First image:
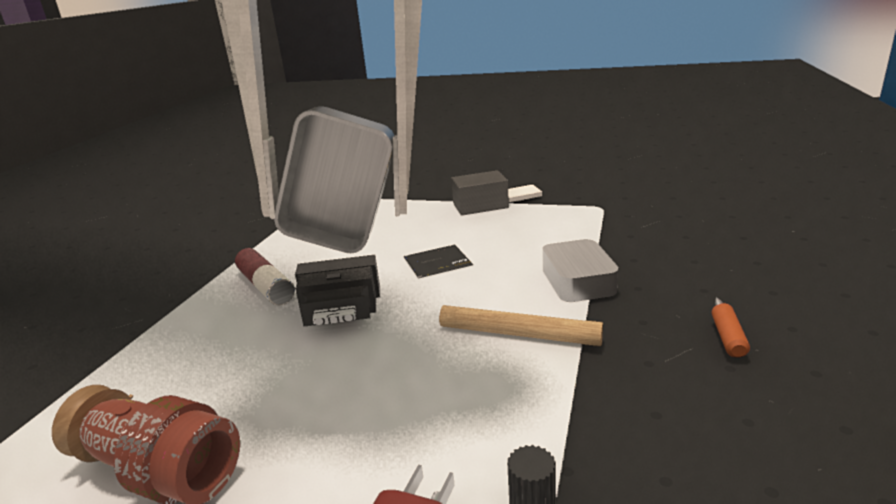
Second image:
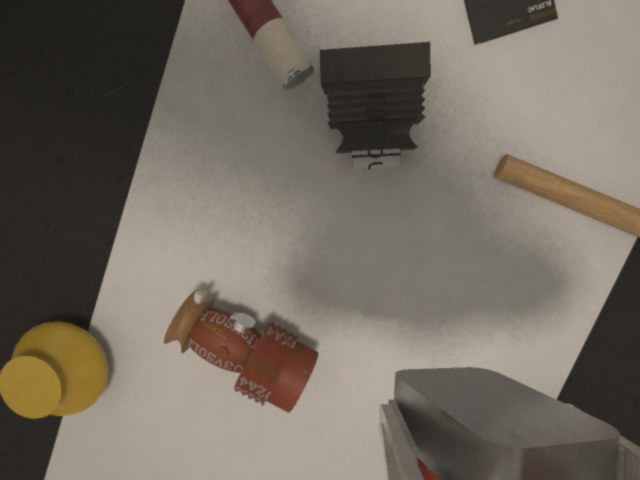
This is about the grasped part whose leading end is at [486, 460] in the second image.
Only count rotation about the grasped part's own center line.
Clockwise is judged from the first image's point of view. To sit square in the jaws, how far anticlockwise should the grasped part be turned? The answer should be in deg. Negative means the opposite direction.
17.0
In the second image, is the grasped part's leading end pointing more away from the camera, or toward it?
Away
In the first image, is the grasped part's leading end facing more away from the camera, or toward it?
Toward
